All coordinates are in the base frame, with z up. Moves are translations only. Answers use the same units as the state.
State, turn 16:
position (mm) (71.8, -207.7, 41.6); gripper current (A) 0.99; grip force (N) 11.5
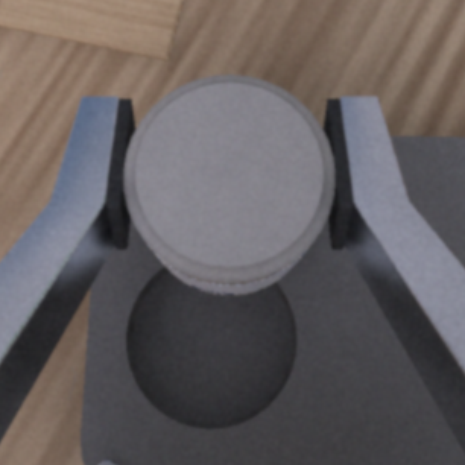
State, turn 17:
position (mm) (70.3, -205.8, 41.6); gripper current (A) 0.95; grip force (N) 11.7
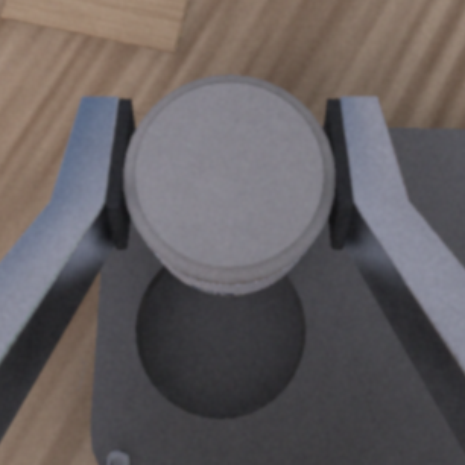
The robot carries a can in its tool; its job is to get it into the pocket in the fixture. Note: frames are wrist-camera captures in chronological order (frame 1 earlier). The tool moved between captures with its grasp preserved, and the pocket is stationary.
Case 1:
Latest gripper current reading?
0.95 A
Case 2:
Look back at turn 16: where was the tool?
(71.8, -207.7, 41.6)
